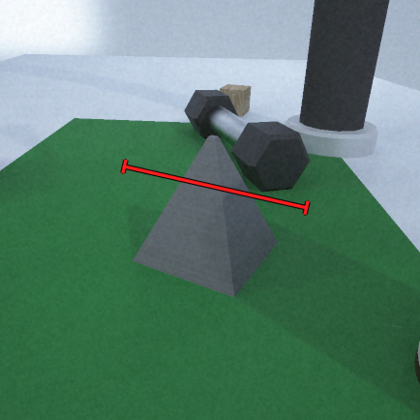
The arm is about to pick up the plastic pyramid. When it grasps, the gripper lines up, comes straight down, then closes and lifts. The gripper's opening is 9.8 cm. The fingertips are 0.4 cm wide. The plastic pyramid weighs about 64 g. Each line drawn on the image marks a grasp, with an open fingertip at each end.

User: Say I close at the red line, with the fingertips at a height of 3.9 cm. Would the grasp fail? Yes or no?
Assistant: No
